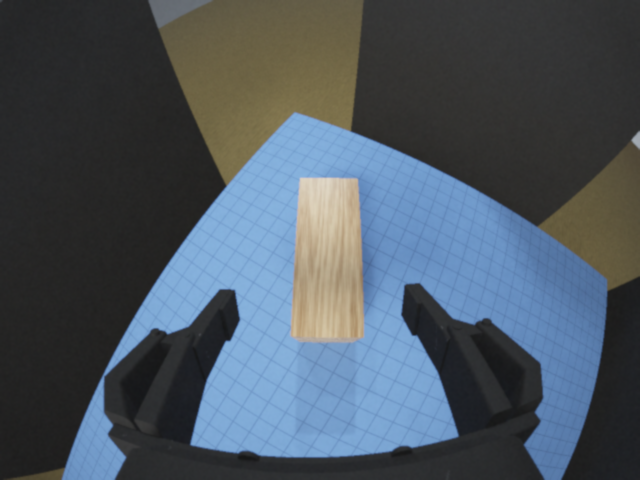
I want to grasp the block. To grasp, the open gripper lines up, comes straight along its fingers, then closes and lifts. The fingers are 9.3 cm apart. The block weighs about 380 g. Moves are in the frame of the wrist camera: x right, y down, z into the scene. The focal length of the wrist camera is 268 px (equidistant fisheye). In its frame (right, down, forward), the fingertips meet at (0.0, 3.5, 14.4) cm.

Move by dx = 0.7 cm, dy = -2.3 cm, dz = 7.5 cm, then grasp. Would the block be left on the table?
No
